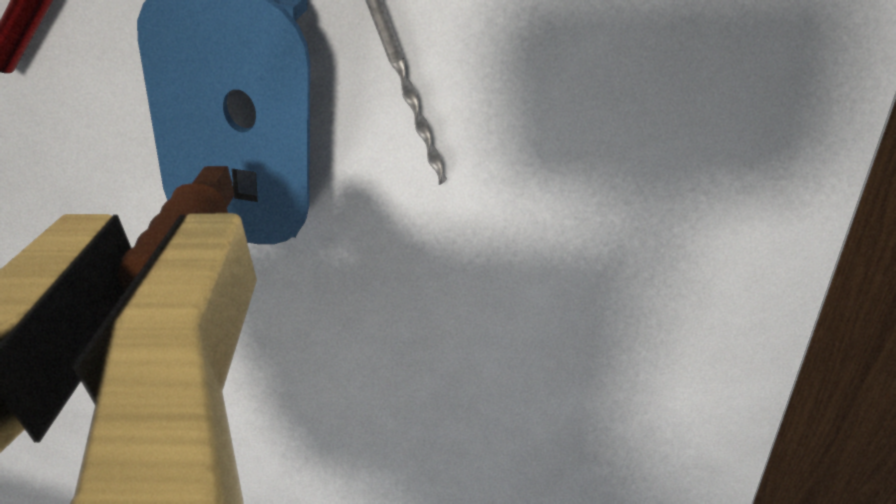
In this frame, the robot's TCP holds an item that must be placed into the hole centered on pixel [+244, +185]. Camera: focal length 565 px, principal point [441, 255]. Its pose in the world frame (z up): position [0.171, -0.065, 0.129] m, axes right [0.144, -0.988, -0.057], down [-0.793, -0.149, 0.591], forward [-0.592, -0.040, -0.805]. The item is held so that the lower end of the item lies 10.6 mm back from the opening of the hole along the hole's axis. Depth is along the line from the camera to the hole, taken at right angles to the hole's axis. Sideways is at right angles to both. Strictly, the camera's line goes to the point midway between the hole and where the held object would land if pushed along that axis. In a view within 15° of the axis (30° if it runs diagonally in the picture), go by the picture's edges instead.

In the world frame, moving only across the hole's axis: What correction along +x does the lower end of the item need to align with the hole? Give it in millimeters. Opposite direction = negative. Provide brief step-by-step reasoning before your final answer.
Move right ≈ 4.9 mm, along [-0.53, -0.84, 0.00]
Move to the far side ≈ 7.1 mm, along [-0.84, 0.53, 0.00]
x: 4.9 × -0.53 + 7.1 × -0.84 = -8.6 mm
Answer: -8.6
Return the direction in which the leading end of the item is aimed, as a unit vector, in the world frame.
[0.00, 0.05, -1.00]
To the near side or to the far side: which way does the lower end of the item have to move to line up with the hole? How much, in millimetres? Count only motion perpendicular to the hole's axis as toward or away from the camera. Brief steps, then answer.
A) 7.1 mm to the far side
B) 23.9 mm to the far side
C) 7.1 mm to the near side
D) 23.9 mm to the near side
Leading end at [224, 174], hole at [244, 185]
Gap along the axis ≈ 10.6 mm
Pushed straight in, it lands at [241, 152]
Its miss has a component of 25.1 px to the near side
Scale that way ≈ 3.52 px/mm
Offset = 25.1 / 3.52 = 7.1 mm
Answer: A
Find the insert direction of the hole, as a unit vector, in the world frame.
[0.00, 0.00, -1.00]
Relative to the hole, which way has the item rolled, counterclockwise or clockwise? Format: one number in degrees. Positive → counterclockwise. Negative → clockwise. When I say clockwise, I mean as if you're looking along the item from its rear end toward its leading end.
9
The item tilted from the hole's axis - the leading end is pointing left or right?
left
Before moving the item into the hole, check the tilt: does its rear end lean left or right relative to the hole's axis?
right
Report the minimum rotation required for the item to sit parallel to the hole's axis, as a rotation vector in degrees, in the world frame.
[-3, 0, 0]
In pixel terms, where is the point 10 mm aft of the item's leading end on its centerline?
[208, 198]
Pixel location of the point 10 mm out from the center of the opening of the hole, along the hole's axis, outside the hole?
[229, 207]
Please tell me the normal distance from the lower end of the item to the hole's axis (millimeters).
8.7
